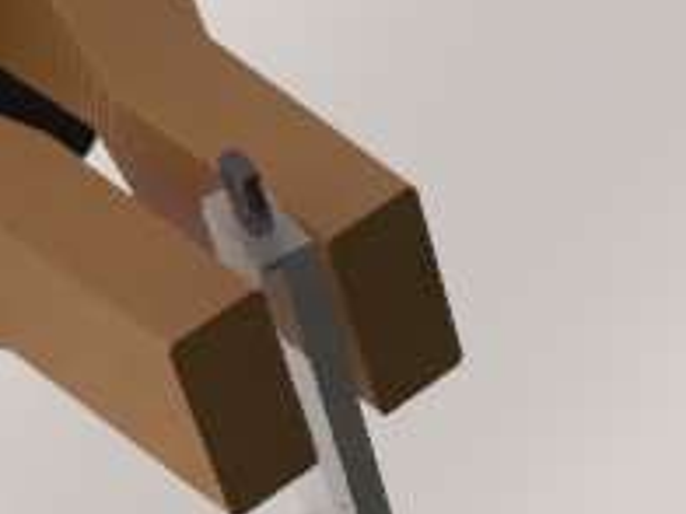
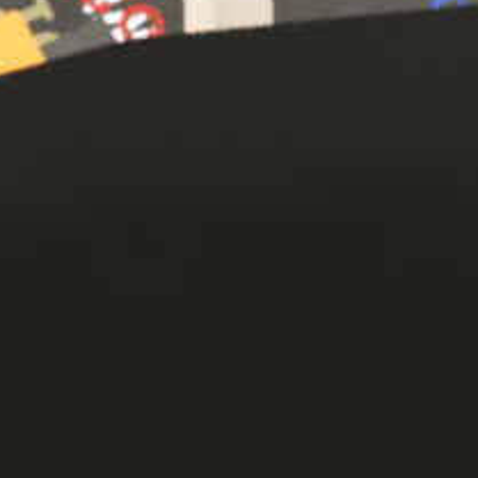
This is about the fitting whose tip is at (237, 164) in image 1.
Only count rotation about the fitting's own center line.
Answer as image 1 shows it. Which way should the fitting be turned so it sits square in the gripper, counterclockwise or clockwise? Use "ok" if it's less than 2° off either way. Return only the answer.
counterclockwise
